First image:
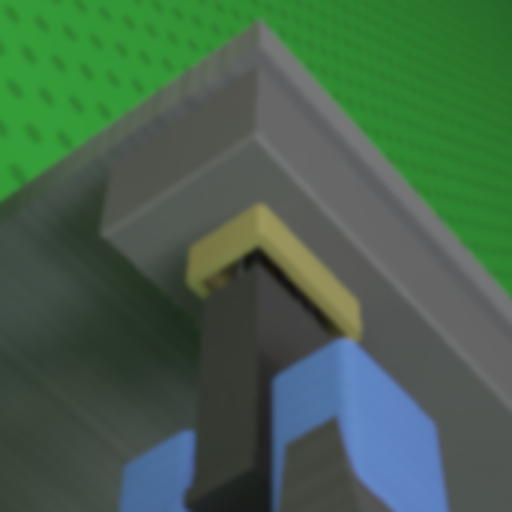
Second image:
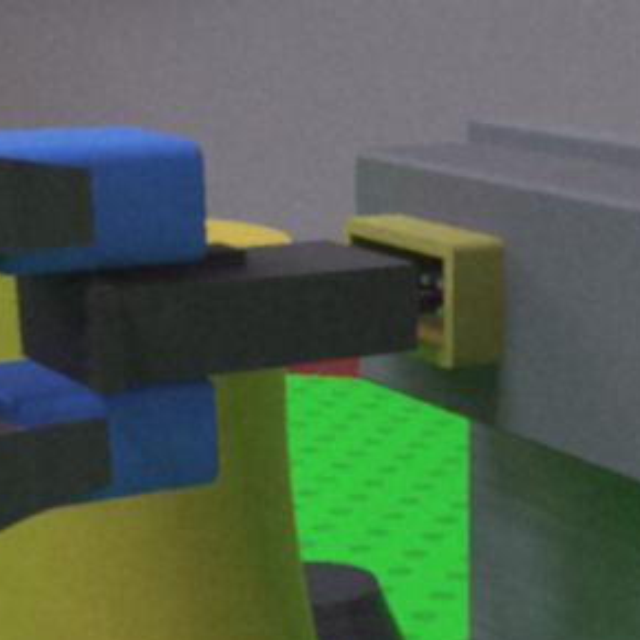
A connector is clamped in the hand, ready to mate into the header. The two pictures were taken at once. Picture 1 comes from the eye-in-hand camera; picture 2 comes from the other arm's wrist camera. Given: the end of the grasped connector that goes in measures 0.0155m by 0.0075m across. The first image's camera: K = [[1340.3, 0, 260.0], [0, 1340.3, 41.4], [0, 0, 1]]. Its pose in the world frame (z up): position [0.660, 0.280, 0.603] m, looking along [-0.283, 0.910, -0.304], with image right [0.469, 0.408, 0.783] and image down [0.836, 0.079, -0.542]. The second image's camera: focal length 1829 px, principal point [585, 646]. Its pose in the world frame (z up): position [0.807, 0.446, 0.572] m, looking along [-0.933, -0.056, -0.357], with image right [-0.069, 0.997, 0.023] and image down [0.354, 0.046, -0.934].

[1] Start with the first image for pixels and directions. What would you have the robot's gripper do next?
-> It's lined up and straight, so guide it straight in.
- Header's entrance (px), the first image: [275, 309]
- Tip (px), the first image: [275, 323]
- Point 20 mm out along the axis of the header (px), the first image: [276, 443]
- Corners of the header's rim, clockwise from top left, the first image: [200, 282], [258, 244], [348, 335], [290, 369]
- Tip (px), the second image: [373, 293]
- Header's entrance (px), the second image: [396, 291]
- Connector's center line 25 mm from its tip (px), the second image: [107, 320]
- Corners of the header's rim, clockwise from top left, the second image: [350, 233], [444, 257], [444, 352], [352, 321]
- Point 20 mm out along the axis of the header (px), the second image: [190, 311]
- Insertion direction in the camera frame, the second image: [0.80, -0.20, 0.56]
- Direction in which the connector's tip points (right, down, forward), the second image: [0.80, -0.20, 0.56]
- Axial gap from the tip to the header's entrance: 2.3 mm
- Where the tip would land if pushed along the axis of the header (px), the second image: [396, 291]
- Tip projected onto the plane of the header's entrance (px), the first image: [275, 309]
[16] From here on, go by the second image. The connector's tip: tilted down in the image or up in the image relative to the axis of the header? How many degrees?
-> 0°
